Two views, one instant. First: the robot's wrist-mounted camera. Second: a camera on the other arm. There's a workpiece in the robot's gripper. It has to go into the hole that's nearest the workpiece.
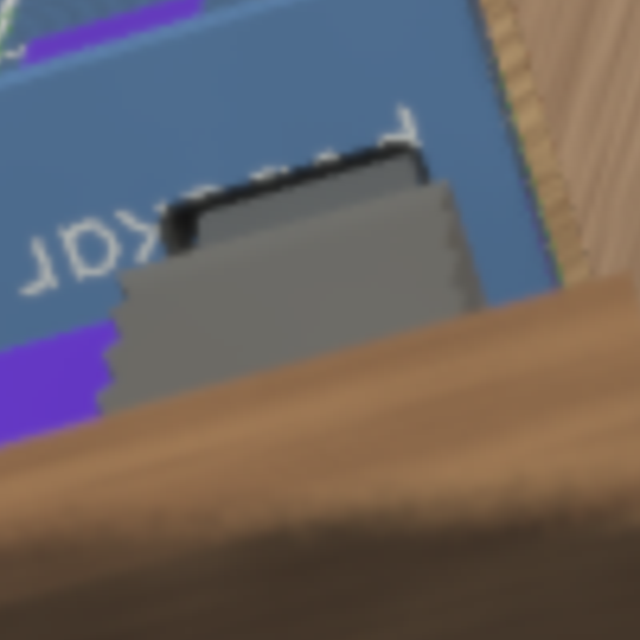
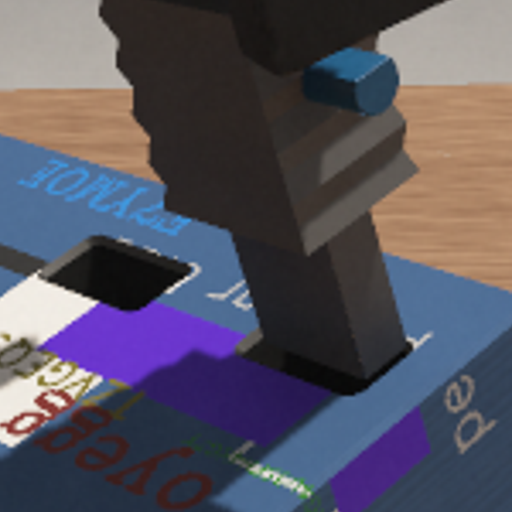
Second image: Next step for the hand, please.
Shift the workpiece 1.3 mm to the left. Then guide it straight in.

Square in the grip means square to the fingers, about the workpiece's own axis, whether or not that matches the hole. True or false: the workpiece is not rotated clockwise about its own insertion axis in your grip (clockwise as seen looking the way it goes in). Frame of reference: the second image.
True

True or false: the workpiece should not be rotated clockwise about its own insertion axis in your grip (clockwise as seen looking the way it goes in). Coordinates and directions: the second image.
False
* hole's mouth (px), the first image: (304, 237)
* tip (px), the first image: (319, 222)
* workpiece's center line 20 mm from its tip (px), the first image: (320, 360)
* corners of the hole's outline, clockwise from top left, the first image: (166, 217), (408, 147), (442, 257), (203, 324)
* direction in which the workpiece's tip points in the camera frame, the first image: [0.00, -0.33, 0.94]
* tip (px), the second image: (335, 345)
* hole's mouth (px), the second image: (321, 348)
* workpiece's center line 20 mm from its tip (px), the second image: (282, 168)
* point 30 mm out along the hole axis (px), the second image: (240, 76)
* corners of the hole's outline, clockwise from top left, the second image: (237, 349), (292, 306), (409, 347), (353, 393)
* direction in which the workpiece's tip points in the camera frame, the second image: [0.26, 0.85, 0.45]
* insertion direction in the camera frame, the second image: [0.26, 0.85, 0.45]
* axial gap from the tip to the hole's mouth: 0.2 mm
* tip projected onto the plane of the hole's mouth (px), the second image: (335, 346)
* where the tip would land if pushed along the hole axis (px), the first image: (319, 221)

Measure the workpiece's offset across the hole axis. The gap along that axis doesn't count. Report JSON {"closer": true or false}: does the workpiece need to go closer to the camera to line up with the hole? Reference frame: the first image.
{"closer": false}

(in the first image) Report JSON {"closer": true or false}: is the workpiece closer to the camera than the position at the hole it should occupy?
{"closer": true}
